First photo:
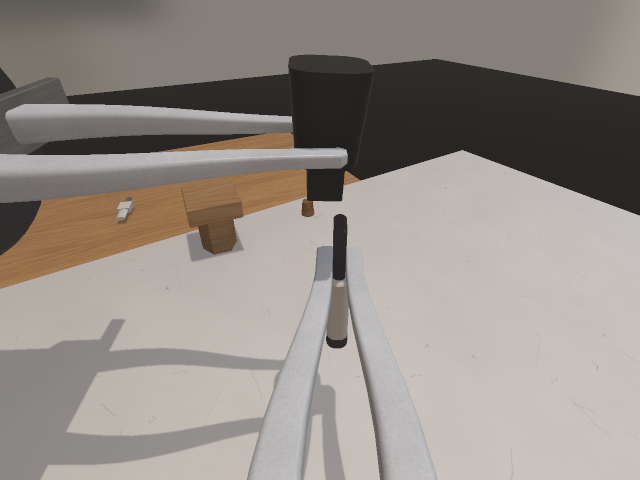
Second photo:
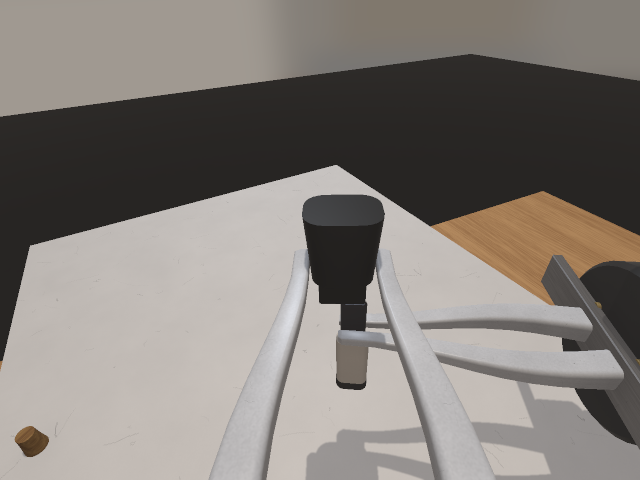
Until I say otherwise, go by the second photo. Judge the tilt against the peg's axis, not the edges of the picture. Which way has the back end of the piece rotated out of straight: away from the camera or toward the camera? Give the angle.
Away from the camera, 2.8°

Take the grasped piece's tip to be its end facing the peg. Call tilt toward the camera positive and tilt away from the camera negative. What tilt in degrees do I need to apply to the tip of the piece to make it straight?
-2.8°

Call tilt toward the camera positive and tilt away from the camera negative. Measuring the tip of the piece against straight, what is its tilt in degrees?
+2.8°

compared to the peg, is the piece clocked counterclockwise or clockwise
counterclockwise

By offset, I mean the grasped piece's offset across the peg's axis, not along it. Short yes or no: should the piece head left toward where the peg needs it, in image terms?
No

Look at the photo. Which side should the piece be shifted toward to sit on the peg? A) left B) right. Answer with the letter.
B

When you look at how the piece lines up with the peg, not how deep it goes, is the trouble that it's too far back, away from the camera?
No
